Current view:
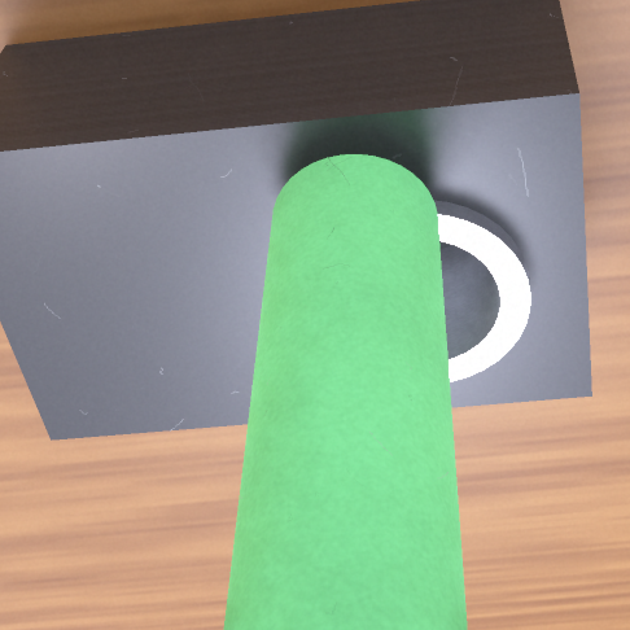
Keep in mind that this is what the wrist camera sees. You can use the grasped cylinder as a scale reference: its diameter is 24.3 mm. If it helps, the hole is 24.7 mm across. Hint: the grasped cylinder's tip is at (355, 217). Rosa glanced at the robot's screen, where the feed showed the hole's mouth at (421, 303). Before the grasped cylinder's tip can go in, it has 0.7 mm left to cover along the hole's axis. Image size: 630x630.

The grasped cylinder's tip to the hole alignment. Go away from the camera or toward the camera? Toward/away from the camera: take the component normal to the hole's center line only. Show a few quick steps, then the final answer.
Tip at (355, 217), hole at (421, 303)
Gap along the axis ≈ 0.7 mm
Pushed straight in, it lands at (355, 214)
Its miss has a component of 85.8 px toward the camera
Scale that way ≈ 5.28 px/mm
Offset = 85.8 / 5.28 = 16.2 mm
Final answer: away

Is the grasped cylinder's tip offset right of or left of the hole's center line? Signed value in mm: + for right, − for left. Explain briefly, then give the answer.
Tip at (355, 217), hole at (421, 303)
Gap along the axis ≈ 0.7 mm
Pushed straight in, it lands at (355, 214)
Its miss has a component of 69.4 px left
Scale that way ≈ 6.57 px/mm
Offset = 69.4 / 6.57 = 10.6 mm
Final answer: -10.6

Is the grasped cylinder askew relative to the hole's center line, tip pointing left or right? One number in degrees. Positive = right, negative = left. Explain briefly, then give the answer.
Tip at (355, 217)
50 mm back along its center line: (349, 476)
If it were straight, that would be at (333, 466)
The difference has a component of 16.7 px right
At about 8.83 px/mm, that's 16.7 / 8.83 = 1.9 mm
Its tail end leans asin(1.9 / 50) = 2° that way, so its tip points left
Final answer: -2

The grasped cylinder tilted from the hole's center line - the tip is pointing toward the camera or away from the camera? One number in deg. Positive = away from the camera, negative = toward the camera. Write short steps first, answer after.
If it were straight, the grasped cylinder would be seen about 34° from end-on
It's seen about 36° from end-on
Its tail end leans 36 - 34 = 2° away from the camera, so its tip points toward the camera
Final answer: -2
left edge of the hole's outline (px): (342, 300)
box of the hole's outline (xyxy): [342, 239, 500, 363]
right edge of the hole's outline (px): (499, 307)
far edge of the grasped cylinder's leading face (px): (354, 272)
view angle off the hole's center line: 39°
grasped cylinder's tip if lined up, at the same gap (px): (421, 306)
